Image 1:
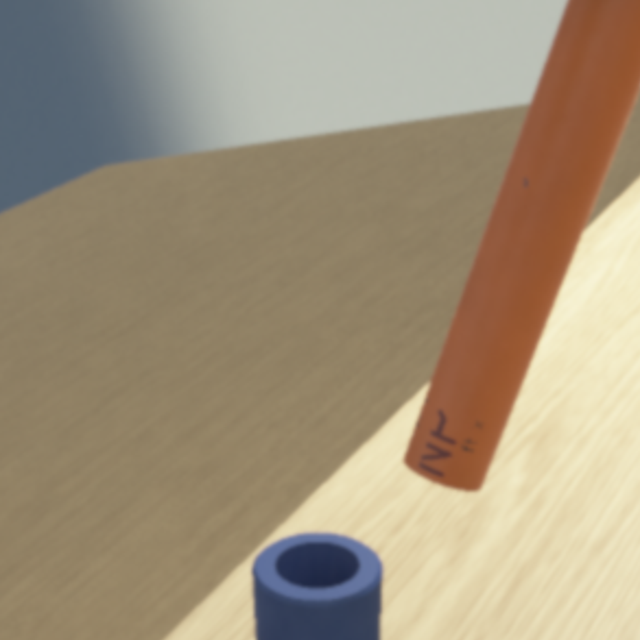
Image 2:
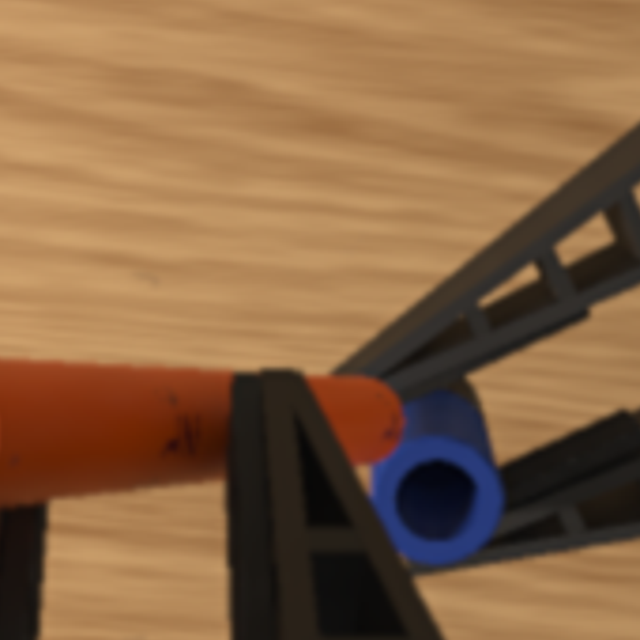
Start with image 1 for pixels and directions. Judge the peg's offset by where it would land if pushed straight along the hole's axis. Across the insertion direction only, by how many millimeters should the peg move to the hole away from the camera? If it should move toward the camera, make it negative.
-3.1 mm
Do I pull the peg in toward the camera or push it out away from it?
Pull it in toward the camera, 3.1 mm.
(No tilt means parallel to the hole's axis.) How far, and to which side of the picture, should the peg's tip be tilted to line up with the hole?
17° to the right
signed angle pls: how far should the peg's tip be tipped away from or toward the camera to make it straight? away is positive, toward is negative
+10°
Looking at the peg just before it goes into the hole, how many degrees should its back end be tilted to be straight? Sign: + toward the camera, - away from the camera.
+10°
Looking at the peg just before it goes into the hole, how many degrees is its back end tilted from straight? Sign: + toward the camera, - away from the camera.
-10°
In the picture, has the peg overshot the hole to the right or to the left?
It has overshot to the right.
